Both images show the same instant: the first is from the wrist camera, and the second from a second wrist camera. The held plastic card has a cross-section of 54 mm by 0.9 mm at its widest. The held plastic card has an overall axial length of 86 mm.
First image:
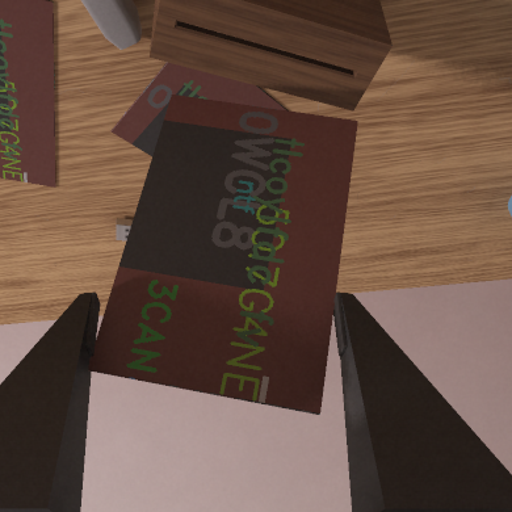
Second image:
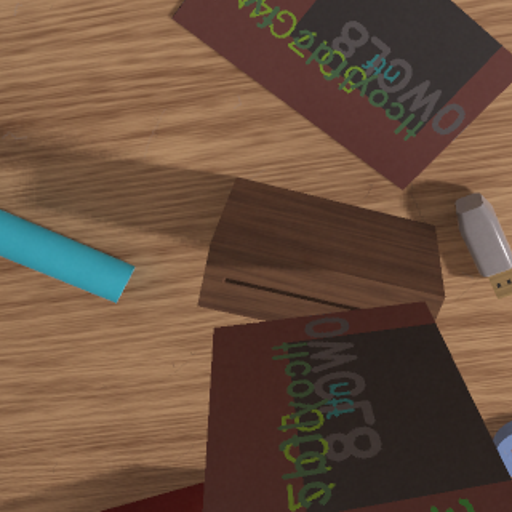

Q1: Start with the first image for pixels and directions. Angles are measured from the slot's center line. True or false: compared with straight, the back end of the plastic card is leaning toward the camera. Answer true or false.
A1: false
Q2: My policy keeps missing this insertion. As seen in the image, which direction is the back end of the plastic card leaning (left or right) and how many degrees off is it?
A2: Left, 13 degrees
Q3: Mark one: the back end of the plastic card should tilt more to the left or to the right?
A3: right
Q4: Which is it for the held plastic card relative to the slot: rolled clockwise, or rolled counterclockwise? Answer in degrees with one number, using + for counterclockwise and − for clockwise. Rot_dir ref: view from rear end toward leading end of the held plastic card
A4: 16
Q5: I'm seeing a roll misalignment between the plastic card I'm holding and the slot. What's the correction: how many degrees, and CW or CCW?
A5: 16° CW
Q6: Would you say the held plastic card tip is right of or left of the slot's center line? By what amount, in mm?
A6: left, 3.1 mm
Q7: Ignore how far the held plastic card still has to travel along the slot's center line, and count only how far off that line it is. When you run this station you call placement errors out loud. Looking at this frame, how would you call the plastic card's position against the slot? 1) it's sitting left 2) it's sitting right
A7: 1
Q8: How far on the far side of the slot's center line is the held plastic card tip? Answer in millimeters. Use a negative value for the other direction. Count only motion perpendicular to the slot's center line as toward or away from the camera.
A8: 7.8
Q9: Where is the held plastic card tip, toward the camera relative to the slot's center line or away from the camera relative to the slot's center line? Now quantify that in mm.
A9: away, 7.8 mm
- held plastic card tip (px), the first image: (263, 108)
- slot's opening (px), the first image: (269, 50)
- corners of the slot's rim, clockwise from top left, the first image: (181, 23), (353, 71), (350, 75), (180, 27)
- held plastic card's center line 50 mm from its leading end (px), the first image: (231, 256)
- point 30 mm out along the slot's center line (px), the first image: (276, 120)
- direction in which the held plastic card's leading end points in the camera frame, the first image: [0.20, -0.91, 0.37]
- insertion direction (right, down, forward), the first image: [0.00, -0.87, 0.49]
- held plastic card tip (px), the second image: (322, 315)
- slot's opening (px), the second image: (320, 302)
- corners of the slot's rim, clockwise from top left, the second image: (228, 280), (410, 321), (409, 324), (227, 283)
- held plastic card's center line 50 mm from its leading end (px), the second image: (355, 470)
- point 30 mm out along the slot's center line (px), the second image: (310, 386)
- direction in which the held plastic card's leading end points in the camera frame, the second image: [-0.20, -0.33, 0.92]
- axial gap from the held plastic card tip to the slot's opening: 14.3 mm
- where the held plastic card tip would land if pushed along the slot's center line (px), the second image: (326, 279)
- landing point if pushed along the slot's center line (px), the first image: (261, 76)
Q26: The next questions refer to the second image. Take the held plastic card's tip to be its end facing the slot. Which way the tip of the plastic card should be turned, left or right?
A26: It should be turned to the right.
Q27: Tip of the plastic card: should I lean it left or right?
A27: Right.
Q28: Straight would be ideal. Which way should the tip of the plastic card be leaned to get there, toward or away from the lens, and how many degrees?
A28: Toward the lens, 9°
